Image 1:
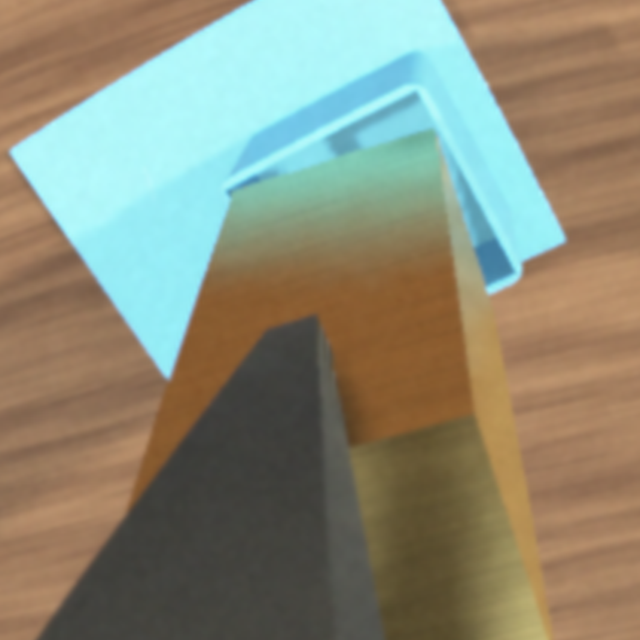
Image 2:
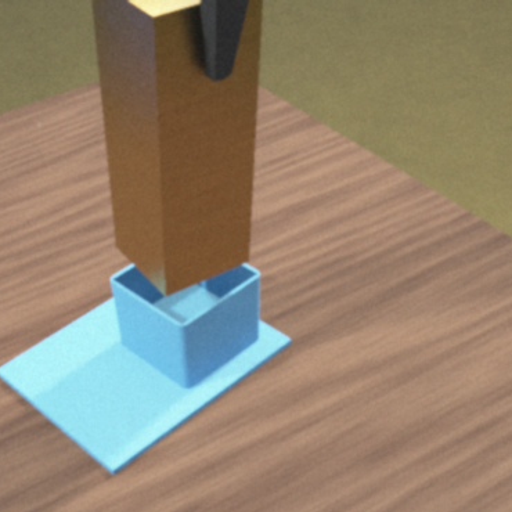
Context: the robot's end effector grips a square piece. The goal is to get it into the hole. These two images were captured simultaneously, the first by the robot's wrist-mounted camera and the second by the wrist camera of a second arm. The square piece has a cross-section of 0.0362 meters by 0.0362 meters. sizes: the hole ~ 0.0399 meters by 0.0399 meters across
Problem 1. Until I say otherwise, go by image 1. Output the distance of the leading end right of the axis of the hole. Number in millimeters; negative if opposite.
-0.4
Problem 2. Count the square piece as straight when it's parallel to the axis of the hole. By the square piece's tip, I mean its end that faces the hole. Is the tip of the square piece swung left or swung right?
It's swung left.
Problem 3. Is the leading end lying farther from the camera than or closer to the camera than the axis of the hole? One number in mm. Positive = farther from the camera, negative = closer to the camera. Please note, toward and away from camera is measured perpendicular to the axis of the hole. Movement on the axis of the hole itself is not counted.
0.1
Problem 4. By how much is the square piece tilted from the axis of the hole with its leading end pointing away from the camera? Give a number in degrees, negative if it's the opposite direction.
-1
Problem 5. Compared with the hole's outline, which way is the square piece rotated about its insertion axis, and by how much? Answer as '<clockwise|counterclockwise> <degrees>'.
clockwise 10
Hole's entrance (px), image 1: (372, 230)
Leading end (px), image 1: (366, 250)
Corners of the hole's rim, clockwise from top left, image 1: (224, 189), (417, 88), (517, 273), (331, 360)
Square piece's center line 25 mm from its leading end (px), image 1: (364, 311)
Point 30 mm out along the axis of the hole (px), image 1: (361, 293)
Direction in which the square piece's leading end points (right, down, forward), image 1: [0.00, -0.60, 0.80]
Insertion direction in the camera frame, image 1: [0.05, -0.58, 0.81]
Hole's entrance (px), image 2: (184, 276)
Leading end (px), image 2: (181, 254)
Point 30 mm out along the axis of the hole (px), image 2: (178, 208)
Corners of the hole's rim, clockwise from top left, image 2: (112, 279), (186, 233), (258, 273), (181, 324)
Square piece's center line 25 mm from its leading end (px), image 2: (180, 195)
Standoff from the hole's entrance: 10.6 mm
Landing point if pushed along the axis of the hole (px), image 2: (183, 276)
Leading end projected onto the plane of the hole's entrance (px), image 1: (369, 230)
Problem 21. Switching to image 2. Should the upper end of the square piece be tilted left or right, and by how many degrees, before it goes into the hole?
Left, 3 degrees
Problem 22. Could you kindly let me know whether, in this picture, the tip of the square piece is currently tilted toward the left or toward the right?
The tip is tilted toward the left.
